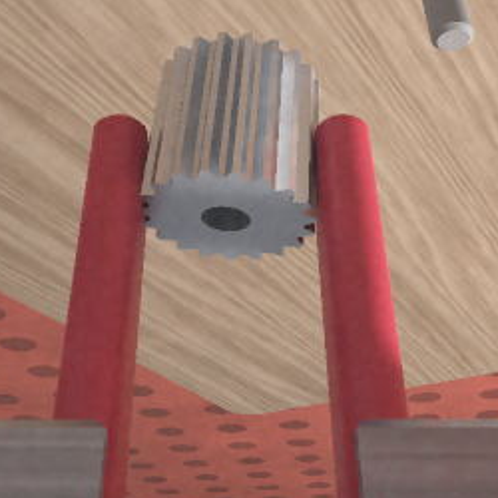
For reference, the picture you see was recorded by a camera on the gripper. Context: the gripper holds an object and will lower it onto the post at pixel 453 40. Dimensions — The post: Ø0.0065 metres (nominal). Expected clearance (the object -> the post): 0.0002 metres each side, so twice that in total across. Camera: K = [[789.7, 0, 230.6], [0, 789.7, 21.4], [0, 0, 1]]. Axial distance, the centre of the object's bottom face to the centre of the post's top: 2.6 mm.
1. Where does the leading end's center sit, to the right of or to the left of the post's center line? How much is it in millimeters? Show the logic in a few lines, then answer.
Leading end at (239, 84), post at (453, 40)
Gap along the axis ≈ 2.6 mm
Pushed straight on, it lands at (239, 70)
Its miss has a component of 215.8 px to the left
Scale that way ≈ 6.54 px/mm
Offset = 215.8 / 6.54 = 33.0 mm
Final answer: left, 33.0 mm

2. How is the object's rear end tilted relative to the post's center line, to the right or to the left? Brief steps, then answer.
Leading end at (239, 84)
20 mm back along its center line: (228, 198)
If it were straight, that would be at (241, 198)
The difference has a component of 12.6 px to the left
At about 7.14 px/mm, that's 12.6 / 7.14 = 1.8 mm
Its rear end leans asin(1.8 / 20) = 5° that way, so its leading end points to the right
Final answer: left

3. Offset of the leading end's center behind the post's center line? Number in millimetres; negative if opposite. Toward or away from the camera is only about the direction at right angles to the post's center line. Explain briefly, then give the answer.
Leading end at (239, 84), post at (453, 40)
Gap along the axis ≈ 2.6 mm
Pushed straight on, it lands at (239, 70)
Its miss has a component of 5.3 px away from the viewer
Scale that way ≈ 4.12 px/mm
Offset = 5.3 / 4.12 = 1.3 mm
Final answer: 1.3

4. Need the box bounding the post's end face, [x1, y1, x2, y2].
[437, 29, 469, 50]

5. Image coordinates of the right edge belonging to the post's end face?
(469, 38)

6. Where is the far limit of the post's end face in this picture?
(453, 50)

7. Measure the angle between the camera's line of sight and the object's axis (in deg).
52°

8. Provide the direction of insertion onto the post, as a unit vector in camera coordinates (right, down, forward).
[0.00, -0.74, 0.67]
